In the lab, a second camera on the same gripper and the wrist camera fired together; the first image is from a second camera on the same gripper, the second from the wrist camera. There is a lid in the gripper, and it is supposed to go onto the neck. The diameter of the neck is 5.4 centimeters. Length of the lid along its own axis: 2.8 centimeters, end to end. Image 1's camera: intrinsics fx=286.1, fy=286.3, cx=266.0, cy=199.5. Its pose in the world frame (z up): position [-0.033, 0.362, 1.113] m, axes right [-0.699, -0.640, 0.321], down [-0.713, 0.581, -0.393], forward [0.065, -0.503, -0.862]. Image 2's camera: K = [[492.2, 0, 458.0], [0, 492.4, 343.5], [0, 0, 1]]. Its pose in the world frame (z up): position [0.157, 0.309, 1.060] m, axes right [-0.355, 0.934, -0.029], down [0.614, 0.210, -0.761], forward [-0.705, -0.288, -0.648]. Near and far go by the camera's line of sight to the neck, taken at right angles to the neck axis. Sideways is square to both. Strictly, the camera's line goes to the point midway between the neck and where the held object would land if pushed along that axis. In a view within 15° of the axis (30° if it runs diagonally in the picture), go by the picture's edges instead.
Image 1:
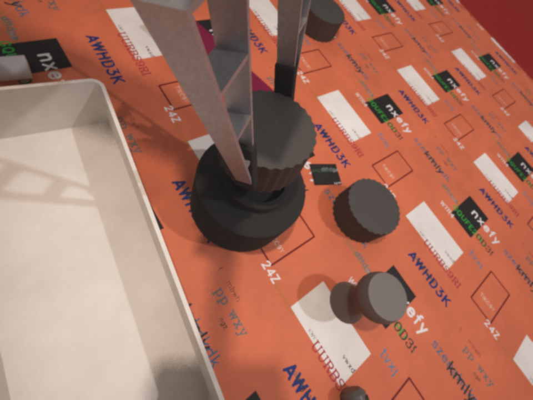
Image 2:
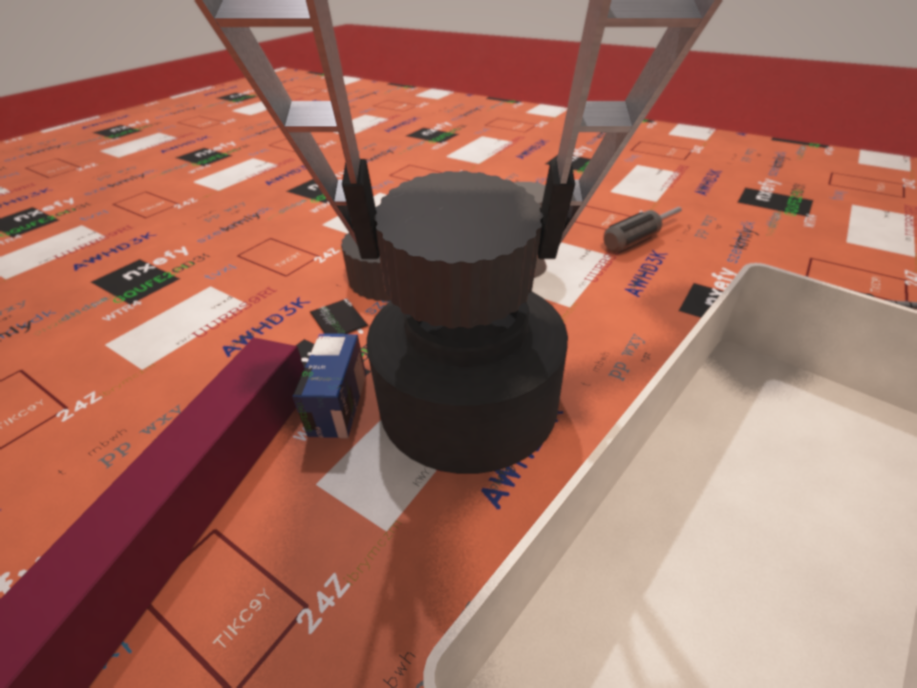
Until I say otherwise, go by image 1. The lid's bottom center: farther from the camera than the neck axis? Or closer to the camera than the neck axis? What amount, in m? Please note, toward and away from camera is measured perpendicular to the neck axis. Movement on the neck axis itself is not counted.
Farther, 0.0023 m

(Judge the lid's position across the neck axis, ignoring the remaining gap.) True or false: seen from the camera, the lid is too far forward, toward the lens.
False

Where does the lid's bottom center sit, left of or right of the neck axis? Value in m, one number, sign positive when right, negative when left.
-0.0062

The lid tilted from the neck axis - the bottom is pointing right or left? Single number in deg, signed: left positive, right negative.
-6
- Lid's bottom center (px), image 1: [261, 153]
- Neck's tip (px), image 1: [258, 174]
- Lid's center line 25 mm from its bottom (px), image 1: [269, 130]
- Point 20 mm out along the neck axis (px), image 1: [267, 161]
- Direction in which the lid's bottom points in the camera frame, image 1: [-0.21, 0.42, 0.88]
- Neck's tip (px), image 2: [466, 308]
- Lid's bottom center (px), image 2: [458, 275]
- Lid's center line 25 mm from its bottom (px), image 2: [458, 220]
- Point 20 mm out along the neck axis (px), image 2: [465, 267]
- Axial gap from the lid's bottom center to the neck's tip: 0.0203 m
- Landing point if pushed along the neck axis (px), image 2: [459, 316]
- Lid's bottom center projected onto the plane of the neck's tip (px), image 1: [252, 168]

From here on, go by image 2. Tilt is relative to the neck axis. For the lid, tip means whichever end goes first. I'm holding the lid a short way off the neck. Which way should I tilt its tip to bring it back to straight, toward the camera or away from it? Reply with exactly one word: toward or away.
toward

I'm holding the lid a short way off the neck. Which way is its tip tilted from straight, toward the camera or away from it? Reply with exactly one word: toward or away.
away
